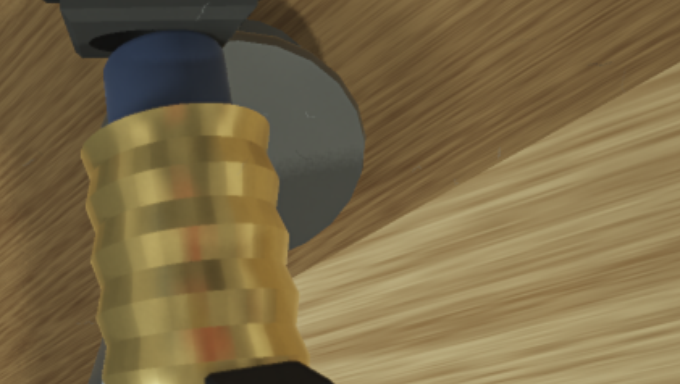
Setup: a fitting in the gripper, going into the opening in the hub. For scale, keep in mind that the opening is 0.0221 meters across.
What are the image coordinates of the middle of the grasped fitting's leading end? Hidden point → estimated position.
[162, 62]
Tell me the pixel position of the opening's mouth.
[149, 42]
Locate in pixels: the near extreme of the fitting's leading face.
[160, 31]
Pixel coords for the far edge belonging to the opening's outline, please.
[149, 53]
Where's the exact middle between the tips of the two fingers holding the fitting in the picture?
[194, 327]
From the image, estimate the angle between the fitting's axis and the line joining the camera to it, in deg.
61°
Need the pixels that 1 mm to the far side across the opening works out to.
1.1
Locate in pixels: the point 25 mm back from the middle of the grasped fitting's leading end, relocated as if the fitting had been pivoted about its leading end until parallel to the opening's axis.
[161, 201]
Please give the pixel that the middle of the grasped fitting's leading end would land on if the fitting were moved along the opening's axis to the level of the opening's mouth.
[162, 40]
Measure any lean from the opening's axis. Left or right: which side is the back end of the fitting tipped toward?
Right
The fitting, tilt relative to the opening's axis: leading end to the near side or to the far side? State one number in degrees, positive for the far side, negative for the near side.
20
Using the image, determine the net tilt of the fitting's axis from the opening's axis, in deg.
21°
